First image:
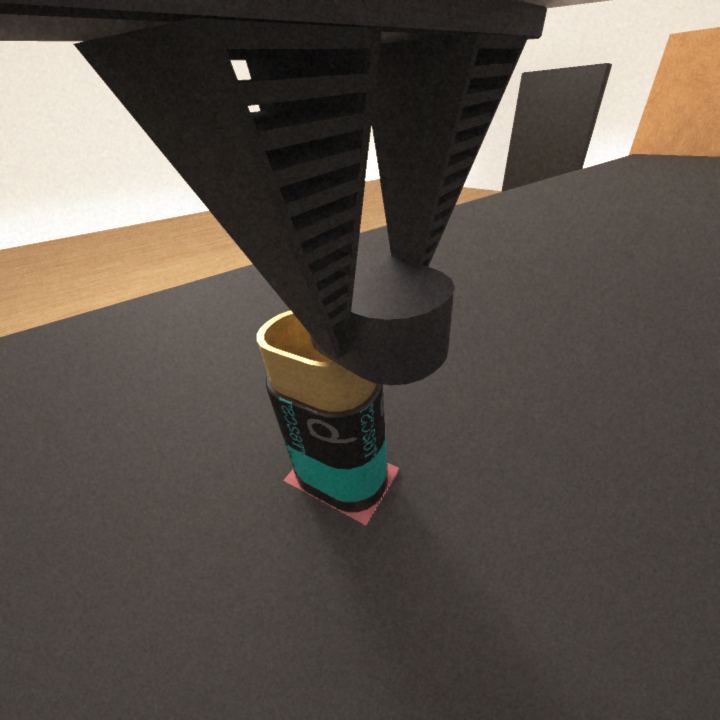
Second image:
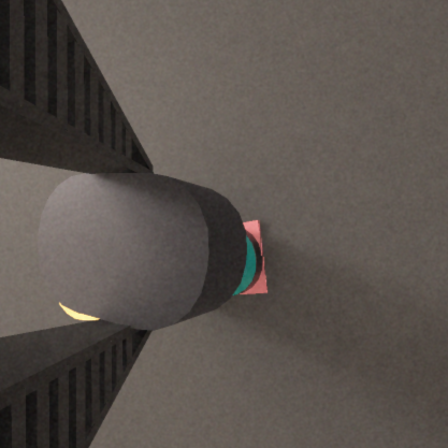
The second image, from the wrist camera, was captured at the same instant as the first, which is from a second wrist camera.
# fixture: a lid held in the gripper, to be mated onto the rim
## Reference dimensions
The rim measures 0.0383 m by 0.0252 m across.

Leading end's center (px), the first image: (376, 341)
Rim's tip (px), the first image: (314, 334)
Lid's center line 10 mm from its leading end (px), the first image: (374, 312)
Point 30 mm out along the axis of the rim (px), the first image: (295, 238)
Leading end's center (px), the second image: (160, 246)
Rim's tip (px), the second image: (101, 273)
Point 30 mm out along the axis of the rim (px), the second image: (6, 282)
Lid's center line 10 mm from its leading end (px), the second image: (137, 247)
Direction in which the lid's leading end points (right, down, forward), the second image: [0.57, -0.01, 0.82]
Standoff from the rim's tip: 0.2 mm
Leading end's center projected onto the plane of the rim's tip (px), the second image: (160, 246)
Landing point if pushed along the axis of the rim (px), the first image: (376, 341)

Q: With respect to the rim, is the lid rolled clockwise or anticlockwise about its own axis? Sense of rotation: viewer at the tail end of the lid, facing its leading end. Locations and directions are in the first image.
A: Clockwise

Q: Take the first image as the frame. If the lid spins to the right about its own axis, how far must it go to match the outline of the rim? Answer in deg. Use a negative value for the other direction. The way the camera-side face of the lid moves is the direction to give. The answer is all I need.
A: 14

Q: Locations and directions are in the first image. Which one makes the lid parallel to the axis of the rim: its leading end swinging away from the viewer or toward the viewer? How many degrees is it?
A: 0°

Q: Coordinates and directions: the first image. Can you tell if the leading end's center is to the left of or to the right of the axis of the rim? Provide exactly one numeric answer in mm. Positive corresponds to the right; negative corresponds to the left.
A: 18.5

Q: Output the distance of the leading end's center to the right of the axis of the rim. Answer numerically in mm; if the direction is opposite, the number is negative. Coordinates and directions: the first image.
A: 18.5

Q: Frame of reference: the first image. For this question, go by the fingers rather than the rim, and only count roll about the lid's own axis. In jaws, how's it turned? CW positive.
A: +6°

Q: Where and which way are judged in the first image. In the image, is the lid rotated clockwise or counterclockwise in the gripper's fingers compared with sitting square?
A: clockwise

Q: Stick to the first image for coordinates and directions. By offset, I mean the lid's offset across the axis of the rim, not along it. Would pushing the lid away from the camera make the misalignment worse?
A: No

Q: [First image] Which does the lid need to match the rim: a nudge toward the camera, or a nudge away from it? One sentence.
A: It needs a nudge away from the camera.

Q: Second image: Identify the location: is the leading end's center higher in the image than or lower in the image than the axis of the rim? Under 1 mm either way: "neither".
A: Higher

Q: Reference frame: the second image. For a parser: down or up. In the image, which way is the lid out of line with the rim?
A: up
